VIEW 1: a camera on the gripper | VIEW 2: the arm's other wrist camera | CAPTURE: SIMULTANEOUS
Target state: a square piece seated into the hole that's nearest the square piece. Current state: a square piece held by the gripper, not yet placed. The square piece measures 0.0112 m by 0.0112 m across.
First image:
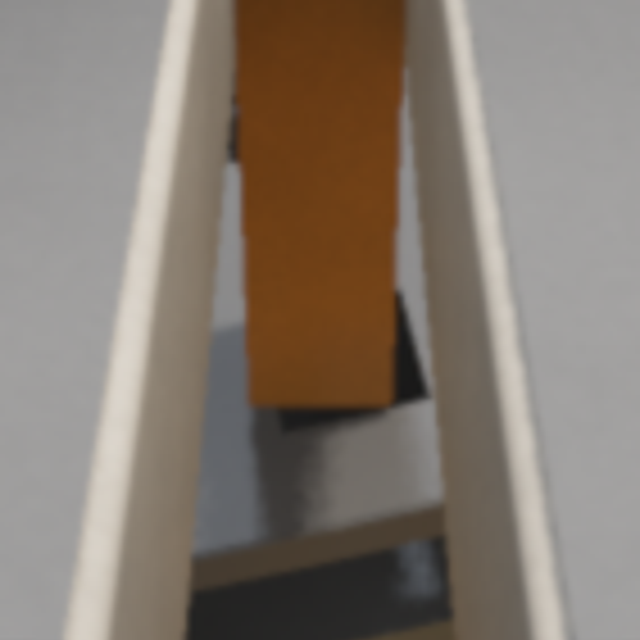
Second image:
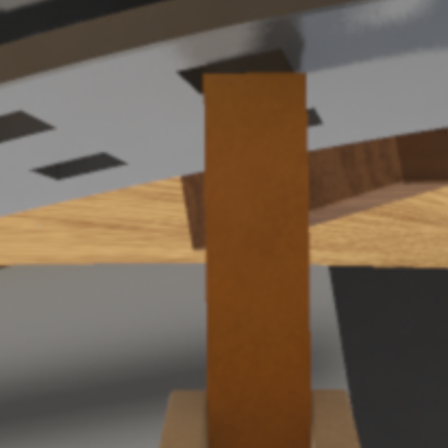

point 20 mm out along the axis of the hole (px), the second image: (267,240)
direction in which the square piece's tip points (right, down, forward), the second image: [-0.01, -0.99, -0.11]
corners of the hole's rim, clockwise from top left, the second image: (175,71), (281,48), (296,74), (199,94)
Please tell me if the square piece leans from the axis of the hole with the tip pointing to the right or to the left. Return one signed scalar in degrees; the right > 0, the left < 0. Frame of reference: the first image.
-9
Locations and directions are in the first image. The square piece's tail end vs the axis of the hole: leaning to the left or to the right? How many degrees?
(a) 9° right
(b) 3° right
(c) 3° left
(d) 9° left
a
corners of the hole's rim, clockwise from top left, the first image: (259,321), (401,288), (431,399), (282,433)
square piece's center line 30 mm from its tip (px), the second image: (258,345)
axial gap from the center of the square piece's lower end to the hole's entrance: 2.0 mm
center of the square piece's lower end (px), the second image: (255,85)
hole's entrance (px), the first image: (343,359)
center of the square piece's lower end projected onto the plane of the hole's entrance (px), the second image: (252,69)
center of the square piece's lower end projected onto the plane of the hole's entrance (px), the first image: (323,366)
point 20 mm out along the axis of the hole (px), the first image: (303,198)
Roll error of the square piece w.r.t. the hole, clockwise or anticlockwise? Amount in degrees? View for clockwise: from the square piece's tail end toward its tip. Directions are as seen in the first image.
clockwise, 10°
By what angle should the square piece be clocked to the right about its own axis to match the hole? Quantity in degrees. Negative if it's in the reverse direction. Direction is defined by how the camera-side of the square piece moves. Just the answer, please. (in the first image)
10
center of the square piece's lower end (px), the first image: (319,351)
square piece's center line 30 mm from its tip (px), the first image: (320,83)
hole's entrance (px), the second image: (238,72)
